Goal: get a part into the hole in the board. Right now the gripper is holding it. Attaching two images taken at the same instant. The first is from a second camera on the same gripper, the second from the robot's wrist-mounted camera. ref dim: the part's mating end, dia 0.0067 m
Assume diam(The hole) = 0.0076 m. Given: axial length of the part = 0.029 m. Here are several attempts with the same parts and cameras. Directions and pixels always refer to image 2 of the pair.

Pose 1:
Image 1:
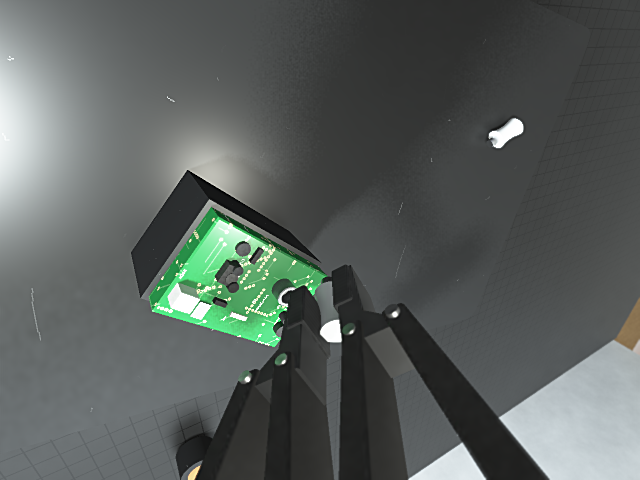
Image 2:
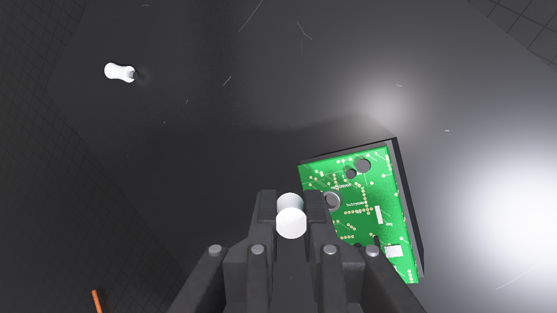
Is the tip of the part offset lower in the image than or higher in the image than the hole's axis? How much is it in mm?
Higher, 0.5 mm

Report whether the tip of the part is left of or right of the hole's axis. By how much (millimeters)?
Left, 18.8 mm

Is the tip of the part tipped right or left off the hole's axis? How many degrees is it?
Left, 22.8°

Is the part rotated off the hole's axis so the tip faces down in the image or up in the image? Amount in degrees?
Up, 5.3°

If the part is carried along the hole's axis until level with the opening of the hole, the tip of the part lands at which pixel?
[295, 197]

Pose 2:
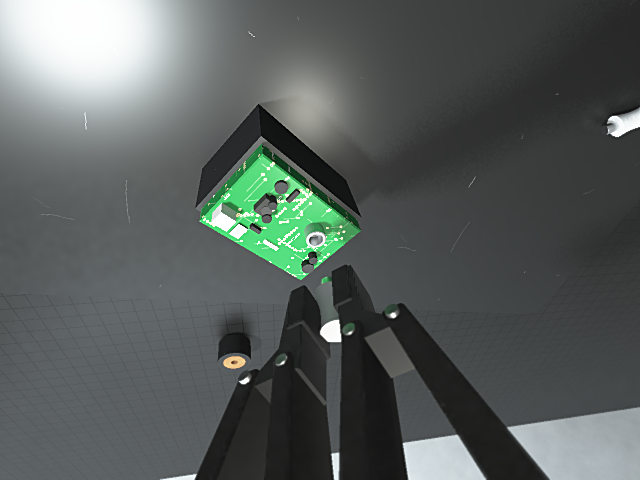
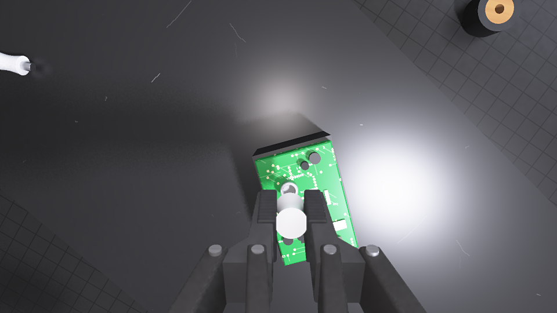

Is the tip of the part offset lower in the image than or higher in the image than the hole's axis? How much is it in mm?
Higher, 1.6 mm

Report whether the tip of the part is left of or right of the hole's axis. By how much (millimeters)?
Left, 0.2 mm

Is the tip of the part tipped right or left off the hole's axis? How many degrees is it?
Left, 0.7°

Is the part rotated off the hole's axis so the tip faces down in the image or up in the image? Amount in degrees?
Up, 3.0°

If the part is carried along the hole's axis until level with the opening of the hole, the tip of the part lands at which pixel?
[288, 188]
